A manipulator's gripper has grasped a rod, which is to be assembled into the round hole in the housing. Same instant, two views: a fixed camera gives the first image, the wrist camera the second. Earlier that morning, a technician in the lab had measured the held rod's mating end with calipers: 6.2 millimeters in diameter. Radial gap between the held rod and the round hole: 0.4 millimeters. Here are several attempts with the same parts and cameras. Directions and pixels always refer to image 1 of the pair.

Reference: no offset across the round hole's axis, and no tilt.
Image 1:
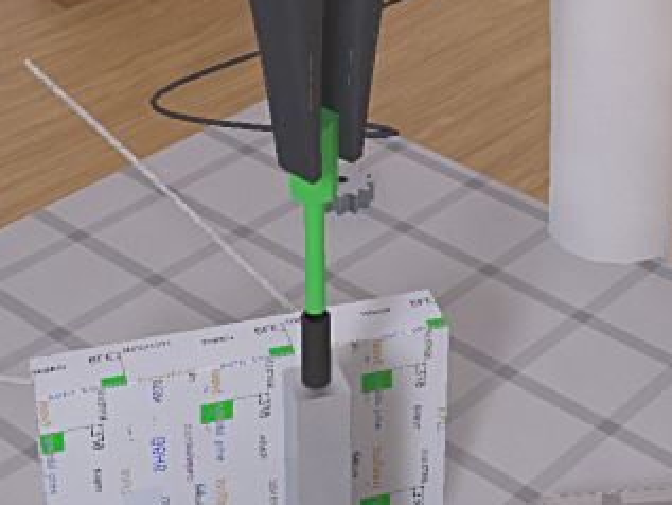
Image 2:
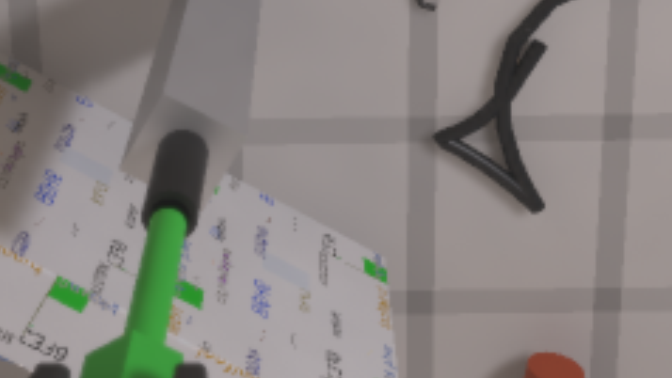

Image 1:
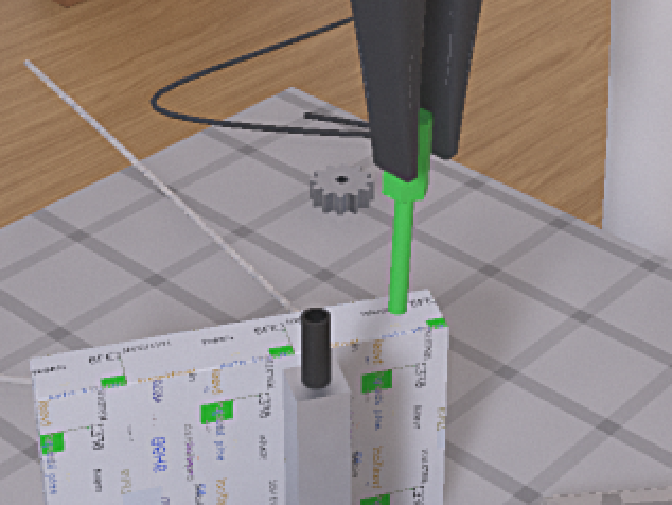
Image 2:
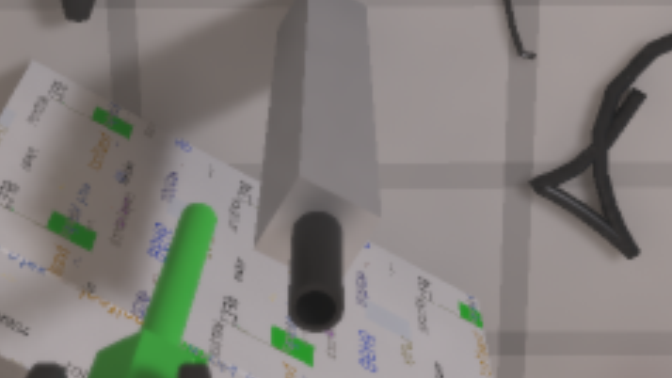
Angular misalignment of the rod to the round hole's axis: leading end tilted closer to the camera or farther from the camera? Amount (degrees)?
closer, 3°
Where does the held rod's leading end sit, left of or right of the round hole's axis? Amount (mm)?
right, 26 mm
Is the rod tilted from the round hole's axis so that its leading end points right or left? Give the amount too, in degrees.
left, 3°
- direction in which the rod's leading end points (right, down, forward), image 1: [-0.09, 0.91, 0.41]

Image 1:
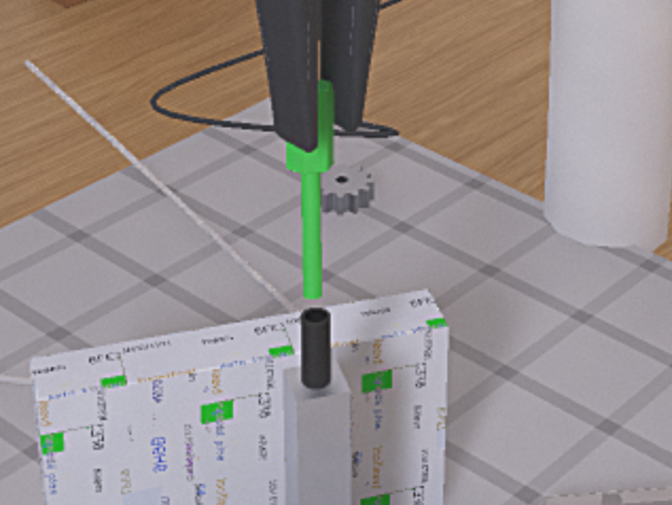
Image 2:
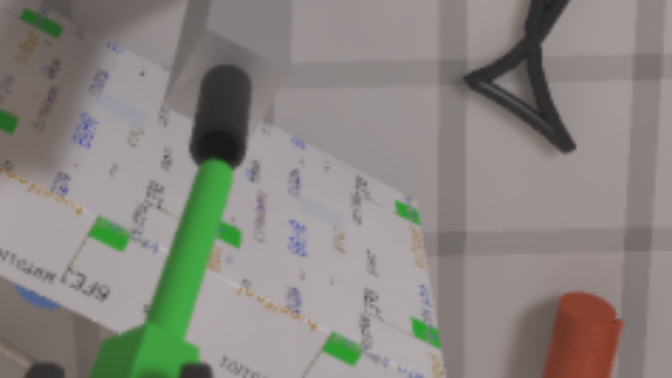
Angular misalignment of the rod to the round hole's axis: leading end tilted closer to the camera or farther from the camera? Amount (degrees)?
closer, 11°
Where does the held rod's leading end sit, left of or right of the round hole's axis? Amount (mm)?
left, 1 mm
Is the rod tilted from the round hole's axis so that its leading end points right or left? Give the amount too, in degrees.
0°
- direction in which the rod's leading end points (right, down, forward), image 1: [-0.02, 0.96, 0.27]

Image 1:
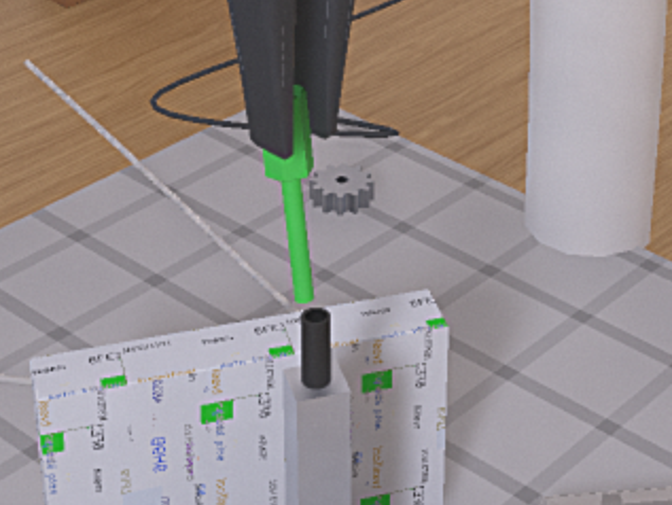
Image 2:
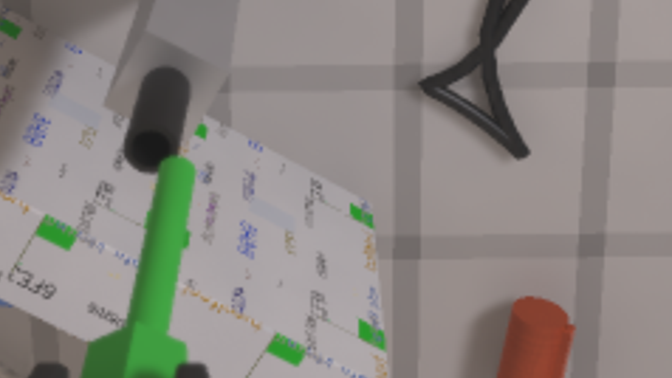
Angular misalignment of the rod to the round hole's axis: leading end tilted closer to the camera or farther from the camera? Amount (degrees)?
closer, 8°
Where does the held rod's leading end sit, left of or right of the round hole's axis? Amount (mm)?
left, 3 mm
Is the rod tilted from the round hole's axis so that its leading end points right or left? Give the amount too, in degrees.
right, 5°
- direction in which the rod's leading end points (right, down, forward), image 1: [0.06, 0.94, 0.34]
